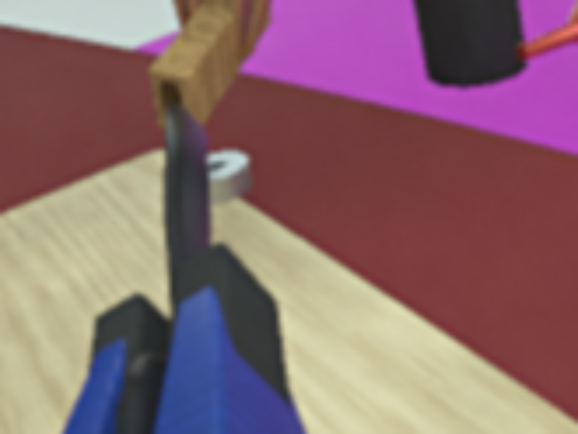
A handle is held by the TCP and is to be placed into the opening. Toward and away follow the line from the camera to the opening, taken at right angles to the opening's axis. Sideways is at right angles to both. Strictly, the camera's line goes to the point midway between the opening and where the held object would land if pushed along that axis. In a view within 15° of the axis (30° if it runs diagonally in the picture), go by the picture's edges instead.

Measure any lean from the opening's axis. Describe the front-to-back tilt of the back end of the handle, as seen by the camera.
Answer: Leaning toward the camera
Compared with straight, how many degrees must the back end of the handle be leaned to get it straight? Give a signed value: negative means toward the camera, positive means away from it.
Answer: +26°
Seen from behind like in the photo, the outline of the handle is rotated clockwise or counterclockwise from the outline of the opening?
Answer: counterclockwise
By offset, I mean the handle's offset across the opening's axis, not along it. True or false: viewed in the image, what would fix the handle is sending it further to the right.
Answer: False
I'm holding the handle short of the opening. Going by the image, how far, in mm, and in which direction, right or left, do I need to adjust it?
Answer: 4 mm, left
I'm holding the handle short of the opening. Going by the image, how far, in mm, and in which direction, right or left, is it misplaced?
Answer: 4 mm, right
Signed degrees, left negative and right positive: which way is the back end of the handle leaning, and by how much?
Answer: +14°
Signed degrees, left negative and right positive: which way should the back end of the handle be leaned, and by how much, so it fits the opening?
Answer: -14°
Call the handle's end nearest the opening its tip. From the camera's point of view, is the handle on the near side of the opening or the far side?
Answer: The near side.
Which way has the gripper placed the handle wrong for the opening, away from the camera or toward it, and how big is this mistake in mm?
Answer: Toward the camera, 4 mm.
